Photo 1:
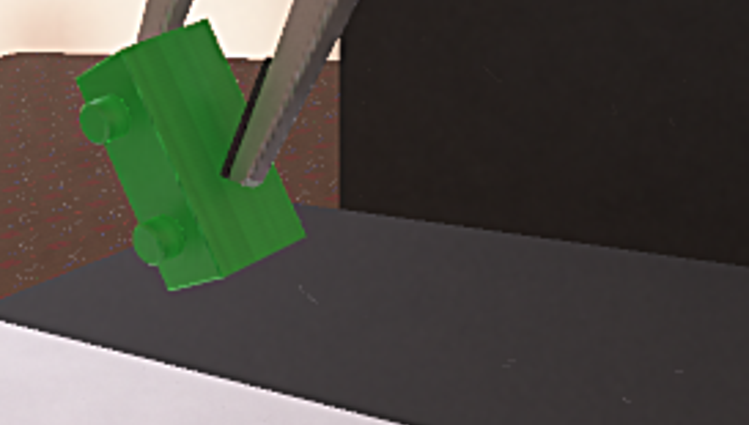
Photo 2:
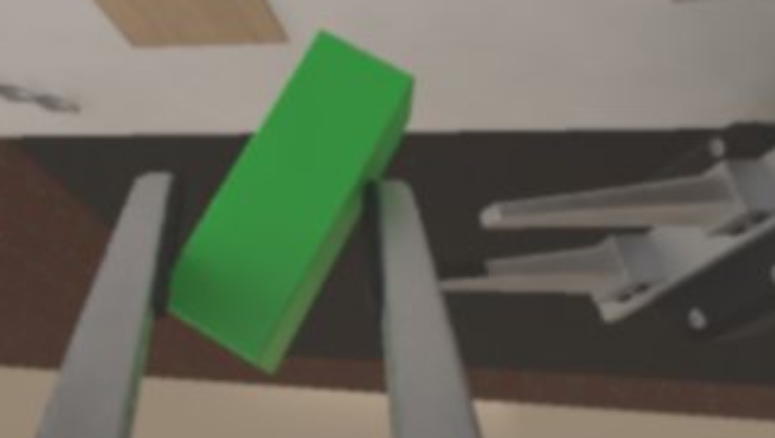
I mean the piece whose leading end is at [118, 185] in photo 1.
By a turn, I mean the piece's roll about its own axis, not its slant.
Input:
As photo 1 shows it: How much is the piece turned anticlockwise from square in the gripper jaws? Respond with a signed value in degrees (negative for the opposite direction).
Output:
28.6
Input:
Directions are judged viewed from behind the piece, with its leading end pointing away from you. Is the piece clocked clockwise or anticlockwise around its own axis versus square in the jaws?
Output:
Clockwise
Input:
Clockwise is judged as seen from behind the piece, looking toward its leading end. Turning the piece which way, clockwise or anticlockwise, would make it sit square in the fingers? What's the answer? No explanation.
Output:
Anticlockwise
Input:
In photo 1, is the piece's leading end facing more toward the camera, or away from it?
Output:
Toward
